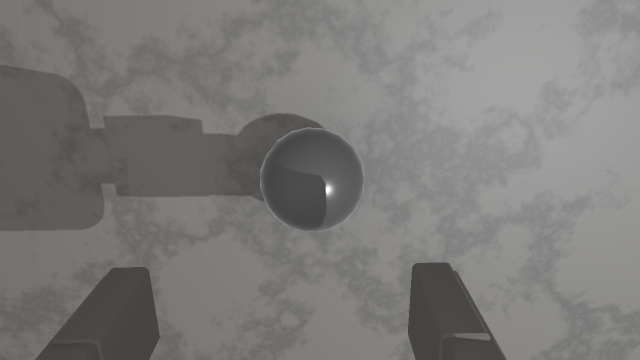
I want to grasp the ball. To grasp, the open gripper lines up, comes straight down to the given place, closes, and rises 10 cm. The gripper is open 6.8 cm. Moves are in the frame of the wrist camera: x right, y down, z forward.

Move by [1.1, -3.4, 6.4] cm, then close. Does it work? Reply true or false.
true

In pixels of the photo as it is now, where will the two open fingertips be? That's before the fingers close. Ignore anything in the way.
[239, 177] and [404, 175]
